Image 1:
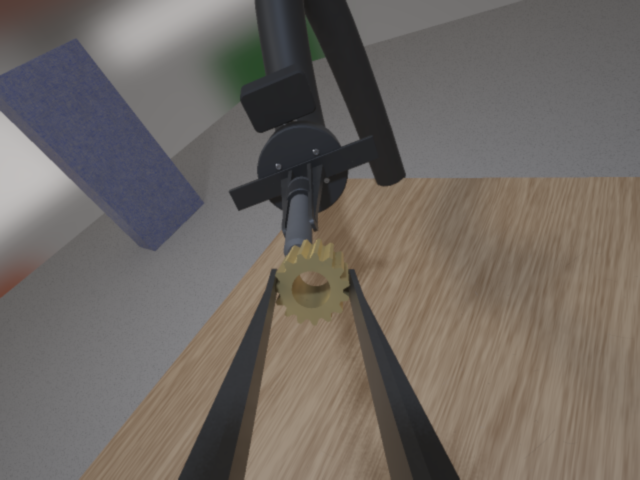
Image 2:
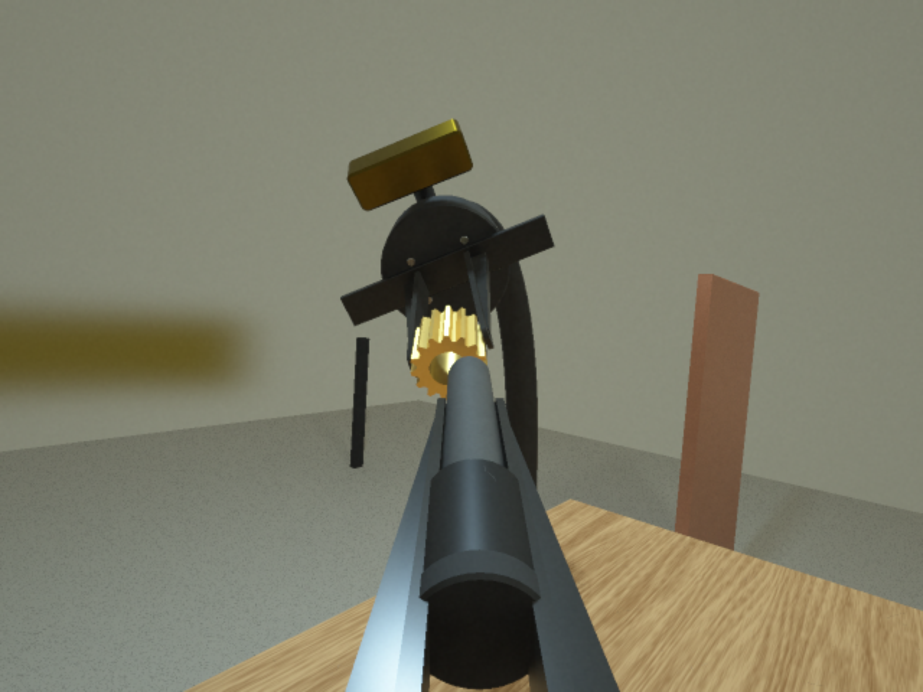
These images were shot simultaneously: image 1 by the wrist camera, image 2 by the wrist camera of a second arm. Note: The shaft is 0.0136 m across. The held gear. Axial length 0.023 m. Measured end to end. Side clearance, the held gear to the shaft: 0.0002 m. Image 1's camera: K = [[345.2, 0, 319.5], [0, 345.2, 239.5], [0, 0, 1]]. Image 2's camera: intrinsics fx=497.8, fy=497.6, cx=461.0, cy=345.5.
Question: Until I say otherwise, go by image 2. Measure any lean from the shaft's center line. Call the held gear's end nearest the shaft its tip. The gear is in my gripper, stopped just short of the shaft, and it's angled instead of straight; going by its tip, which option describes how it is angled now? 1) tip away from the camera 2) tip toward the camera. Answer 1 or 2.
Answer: 1
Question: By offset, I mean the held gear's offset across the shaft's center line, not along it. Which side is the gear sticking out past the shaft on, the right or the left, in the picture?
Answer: left
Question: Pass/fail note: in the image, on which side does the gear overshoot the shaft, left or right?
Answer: Left
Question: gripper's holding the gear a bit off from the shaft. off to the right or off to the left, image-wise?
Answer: to the left
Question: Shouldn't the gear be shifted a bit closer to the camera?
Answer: Yes
